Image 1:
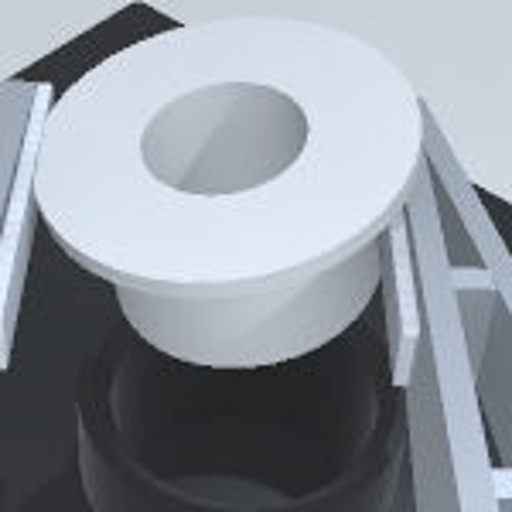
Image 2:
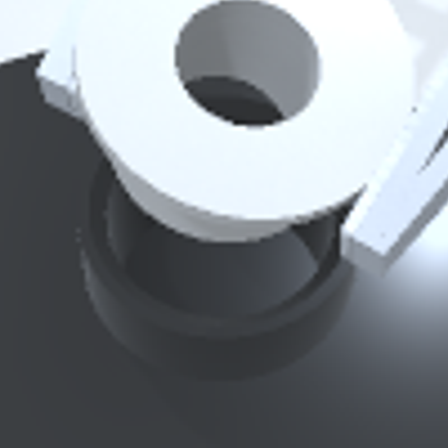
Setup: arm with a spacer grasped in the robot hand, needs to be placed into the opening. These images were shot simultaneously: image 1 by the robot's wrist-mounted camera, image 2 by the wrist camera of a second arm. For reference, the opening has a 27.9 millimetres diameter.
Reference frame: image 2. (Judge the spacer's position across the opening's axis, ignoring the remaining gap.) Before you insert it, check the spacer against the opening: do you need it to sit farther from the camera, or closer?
Farther
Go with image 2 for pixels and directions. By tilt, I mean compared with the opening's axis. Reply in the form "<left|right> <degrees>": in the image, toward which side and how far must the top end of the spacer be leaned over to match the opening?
left 9
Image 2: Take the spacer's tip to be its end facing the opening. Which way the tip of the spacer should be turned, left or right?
It should be turned to the right.
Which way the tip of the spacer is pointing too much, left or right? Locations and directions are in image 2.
It points too much to the left.
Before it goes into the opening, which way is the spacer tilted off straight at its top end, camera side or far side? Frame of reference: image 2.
Camera side
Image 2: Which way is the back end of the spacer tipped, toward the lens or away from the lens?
Toward the lens
